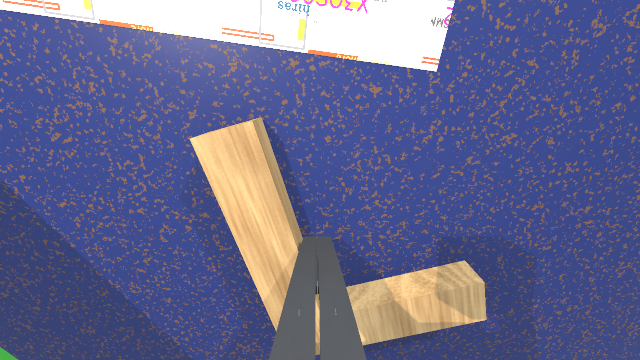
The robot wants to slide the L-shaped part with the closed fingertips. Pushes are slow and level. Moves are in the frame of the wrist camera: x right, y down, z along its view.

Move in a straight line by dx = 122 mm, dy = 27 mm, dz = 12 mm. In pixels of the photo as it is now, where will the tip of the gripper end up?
(536, 283)

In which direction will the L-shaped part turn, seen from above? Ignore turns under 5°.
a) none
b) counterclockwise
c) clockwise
a
